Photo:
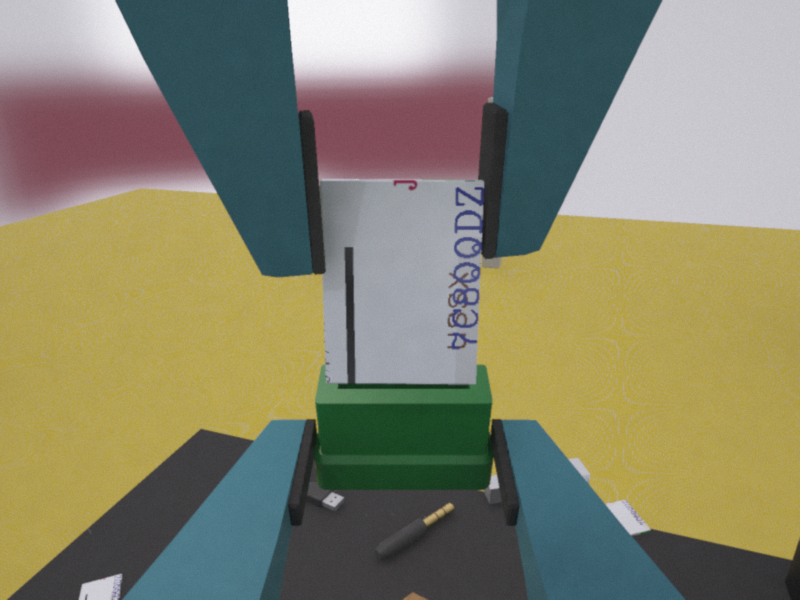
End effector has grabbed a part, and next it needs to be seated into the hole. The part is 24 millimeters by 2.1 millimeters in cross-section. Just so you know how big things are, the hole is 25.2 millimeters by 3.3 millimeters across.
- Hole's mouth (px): (403, 382)

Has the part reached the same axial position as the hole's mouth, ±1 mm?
No

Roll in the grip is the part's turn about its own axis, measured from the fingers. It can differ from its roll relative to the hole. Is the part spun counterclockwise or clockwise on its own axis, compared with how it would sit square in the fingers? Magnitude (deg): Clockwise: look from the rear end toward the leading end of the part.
Clockwise, 11.6°
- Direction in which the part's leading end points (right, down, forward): [0.00, 0.97, 0.25]

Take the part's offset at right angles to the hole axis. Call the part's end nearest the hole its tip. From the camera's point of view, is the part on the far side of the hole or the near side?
The near side

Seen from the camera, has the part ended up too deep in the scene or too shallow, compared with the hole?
Too shallow
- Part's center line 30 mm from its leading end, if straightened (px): (400, 211)
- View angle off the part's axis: 67.1°

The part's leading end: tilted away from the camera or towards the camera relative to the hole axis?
Towards
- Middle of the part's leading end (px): (400, 381)
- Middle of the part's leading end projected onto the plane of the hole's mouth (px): (401, 432)

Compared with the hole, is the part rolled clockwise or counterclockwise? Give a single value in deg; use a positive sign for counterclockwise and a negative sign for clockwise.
-0.6
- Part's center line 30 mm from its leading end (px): (401, 193)
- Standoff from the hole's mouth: 11.8 mm
